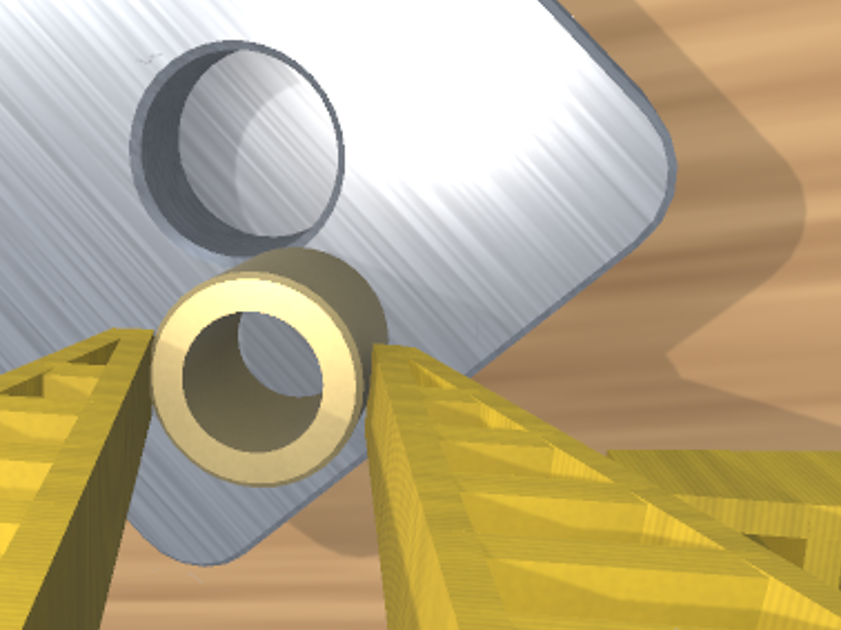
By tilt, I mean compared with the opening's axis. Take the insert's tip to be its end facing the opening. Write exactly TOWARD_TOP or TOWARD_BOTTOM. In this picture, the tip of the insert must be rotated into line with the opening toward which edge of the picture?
TOWARD_TOP
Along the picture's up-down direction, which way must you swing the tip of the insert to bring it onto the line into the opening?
Upward
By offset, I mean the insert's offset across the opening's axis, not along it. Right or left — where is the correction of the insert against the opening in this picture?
Left
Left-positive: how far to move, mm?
10.3 mm
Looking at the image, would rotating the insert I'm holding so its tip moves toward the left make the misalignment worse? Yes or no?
Yes
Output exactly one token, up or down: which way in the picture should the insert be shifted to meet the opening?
up
